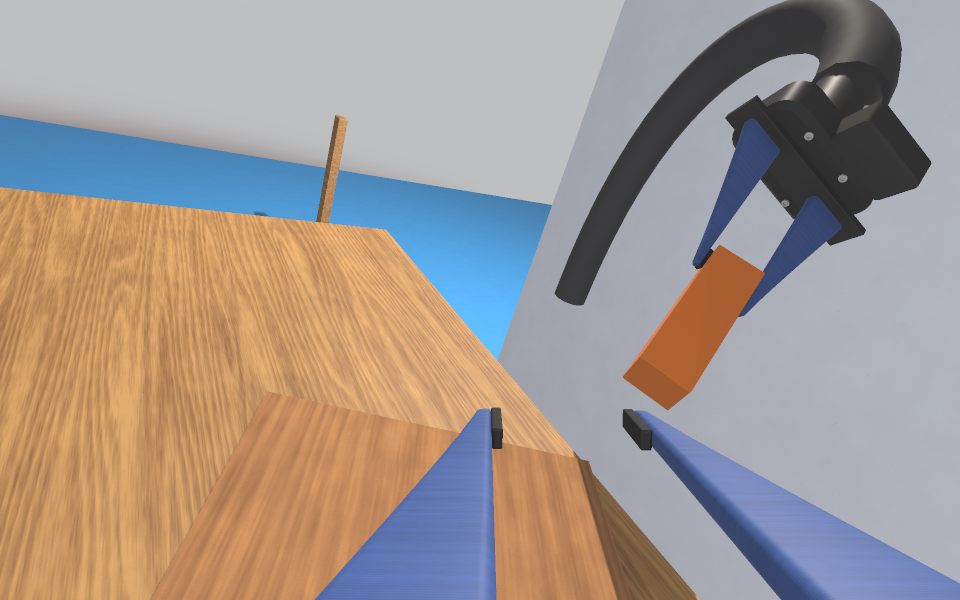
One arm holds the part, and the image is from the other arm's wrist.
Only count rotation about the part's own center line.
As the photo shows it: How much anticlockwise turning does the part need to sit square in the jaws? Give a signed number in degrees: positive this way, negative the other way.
-23
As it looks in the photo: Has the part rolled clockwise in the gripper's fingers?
No
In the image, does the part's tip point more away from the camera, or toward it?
Toward
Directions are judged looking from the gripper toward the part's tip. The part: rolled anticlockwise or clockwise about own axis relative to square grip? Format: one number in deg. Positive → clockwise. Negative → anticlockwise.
23
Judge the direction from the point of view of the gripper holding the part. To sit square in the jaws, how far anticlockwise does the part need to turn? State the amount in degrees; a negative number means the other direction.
23
